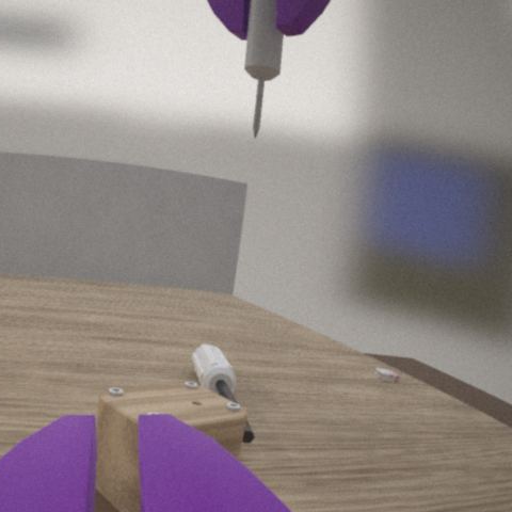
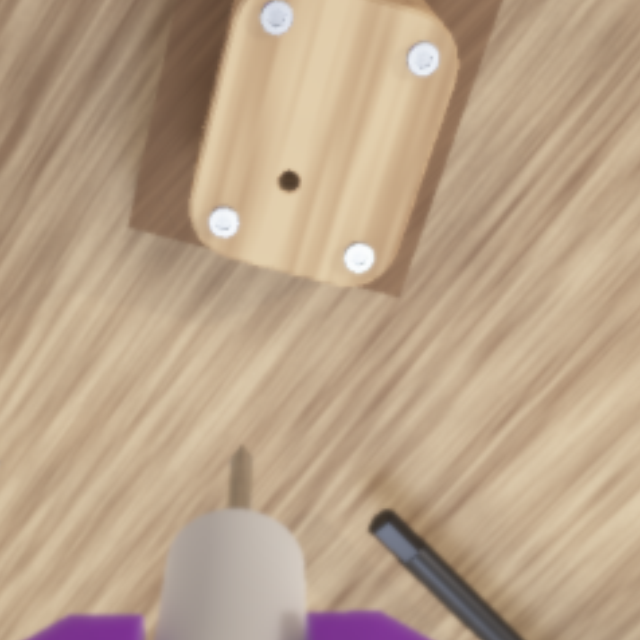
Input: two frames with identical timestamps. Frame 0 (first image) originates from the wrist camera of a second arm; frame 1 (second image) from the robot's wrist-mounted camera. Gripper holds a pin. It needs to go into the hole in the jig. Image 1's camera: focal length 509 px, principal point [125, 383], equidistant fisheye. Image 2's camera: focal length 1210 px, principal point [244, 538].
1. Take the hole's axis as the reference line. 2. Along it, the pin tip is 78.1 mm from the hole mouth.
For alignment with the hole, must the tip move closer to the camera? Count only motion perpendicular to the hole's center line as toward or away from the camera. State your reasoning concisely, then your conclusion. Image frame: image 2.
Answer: Image 2: tip at [242, 445], hole at [288, 182]
Image 1: tip at [255, 138], hole at [197, 403]
Let g be the gap along the axis, d the offset away from image 2's camera, and s the offset to the right in image 2
s ≈ -5.8 mm
In image 2 it looks 22.0 mm out along the axis: 0.26 g + 0.96 d + 0.06 s = 22.0
In image 1 it looks 73.7 mm out along the axis: 0.95 g + 0.27 d + 0.16 s = 73.7
Solving: g = 77.9 mm, d = 2.2 mm
Answer: yes
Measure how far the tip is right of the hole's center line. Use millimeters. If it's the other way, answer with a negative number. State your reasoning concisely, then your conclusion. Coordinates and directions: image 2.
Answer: Tip at [242, 445], hole at [288, 182]
Gap along the axis ≈ 78.1 mm
Pushed straight in, it lands at [248, 196]
Its miss has a component of 40.5 px left
Scale that way ≈ 7.01 px/mm
Offset = 40.5 / 7.01 = 5.8 mm
Answer: -5.8
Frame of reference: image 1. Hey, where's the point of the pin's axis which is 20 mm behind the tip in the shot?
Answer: [262, 72]
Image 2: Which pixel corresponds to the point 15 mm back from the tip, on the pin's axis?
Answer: [237, 531]
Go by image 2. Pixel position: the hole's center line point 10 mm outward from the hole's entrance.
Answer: [290, 202]
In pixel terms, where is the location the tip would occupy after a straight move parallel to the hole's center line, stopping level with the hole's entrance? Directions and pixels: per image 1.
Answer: [216, 407]
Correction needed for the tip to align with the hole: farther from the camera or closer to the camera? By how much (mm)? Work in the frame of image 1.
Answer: 1.2 mm farther
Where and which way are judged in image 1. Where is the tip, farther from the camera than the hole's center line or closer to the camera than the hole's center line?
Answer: closer
